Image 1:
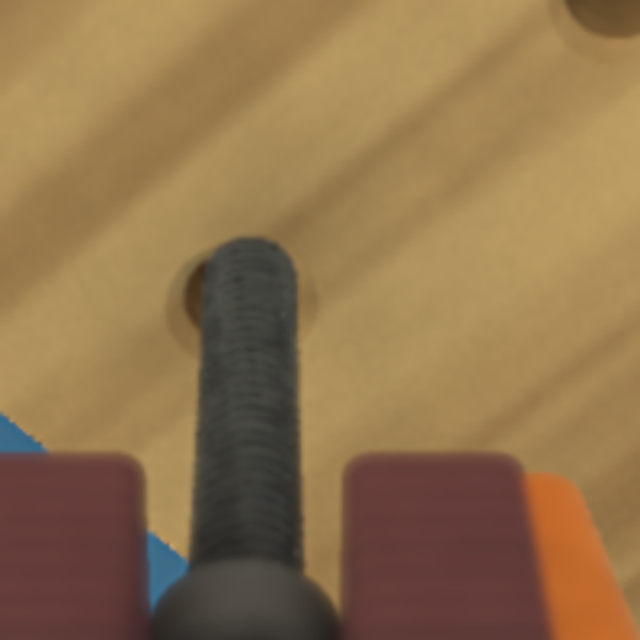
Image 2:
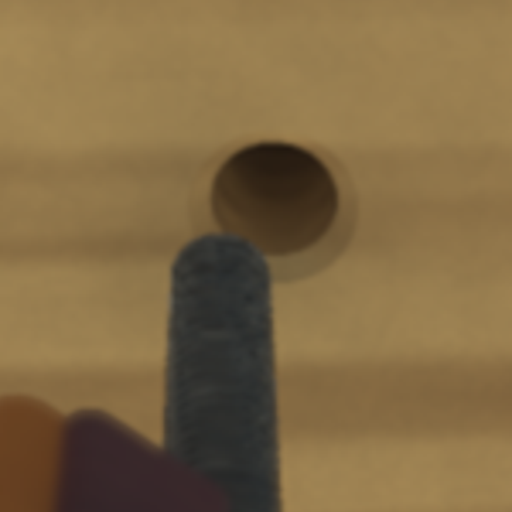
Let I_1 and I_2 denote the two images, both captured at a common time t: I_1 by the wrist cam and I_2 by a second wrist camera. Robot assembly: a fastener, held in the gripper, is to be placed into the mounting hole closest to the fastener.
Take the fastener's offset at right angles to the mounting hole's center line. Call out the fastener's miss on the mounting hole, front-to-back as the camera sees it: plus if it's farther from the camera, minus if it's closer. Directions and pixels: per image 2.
+3.2 mm
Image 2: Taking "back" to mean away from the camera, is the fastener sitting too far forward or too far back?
too far back
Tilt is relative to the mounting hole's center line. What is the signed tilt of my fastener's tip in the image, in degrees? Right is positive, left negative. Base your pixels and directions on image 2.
-3°
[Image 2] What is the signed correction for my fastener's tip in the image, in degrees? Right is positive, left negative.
3°
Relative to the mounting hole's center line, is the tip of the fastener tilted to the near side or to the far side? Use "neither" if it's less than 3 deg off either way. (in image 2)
neither
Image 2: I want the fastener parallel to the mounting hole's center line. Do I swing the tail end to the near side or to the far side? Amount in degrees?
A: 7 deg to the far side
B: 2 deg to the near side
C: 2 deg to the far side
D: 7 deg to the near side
B
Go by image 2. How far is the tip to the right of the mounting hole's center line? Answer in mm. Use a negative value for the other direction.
-2.7
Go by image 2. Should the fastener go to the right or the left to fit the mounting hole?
It should go to the right.
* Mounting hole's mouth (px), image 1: (241, 307)
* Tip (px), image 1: (250, 273)
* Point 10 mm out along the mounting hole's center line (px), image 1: (251, 396)
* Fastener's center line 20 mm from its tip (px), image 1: (247, 470)
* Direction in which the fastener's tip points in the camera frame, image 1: [0.01, -0.47, 0.88]
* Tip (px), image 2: (220, 274)
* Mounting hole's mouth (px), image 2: (273, 208)
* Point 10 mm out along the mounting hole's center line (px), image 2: (267, 289)
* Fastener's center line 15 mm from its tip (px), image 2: (220, 420)
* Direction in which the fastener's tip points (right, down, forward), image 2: [0.01, -0.47, 0.88]
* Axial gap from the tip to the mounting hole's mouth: 2.7 mm
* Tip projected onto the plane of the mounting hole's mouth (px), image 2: (222, 252)
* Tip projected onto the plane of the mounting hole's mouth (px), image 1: (247, 251)
